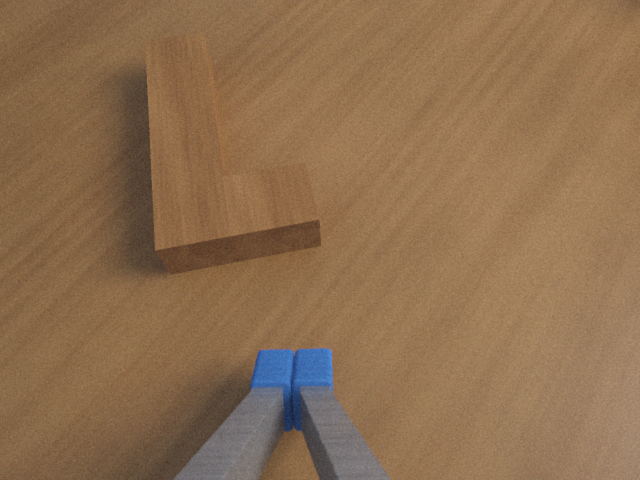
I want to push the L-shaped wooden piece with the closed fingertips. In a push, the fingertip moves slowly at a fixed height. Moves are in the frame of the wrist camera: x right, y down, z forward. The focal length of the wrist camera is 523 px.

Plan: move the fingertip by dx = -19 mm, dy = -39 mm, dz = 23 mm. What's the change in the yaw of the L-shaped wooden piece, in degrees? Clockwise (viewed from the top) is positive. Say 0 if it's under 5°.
0
